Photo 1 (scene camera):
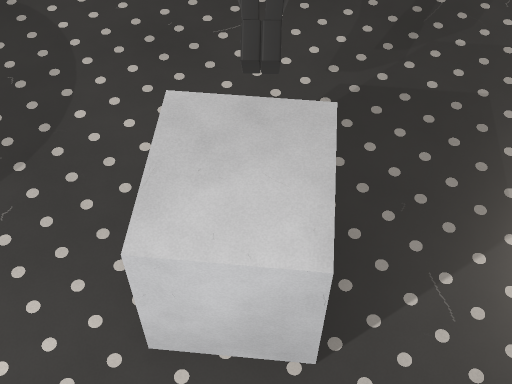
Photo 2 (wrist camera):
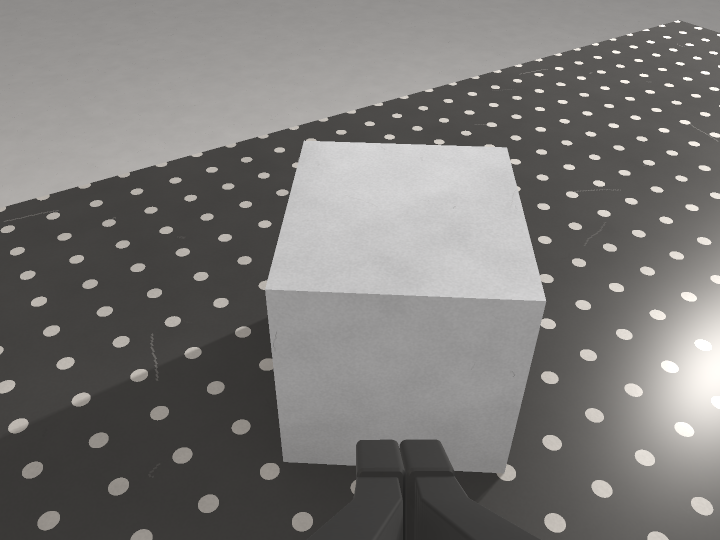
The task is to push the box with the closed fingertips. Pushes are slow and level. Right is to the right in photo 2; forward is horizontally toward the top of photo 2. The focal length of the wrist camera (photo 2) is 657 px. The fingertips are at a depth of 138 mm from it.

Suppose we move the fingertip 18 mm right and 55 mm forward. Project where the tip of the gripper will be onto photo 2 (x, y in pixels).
[455, 320]

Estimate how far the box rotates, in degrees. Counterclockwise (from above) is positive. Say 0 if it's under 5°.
11
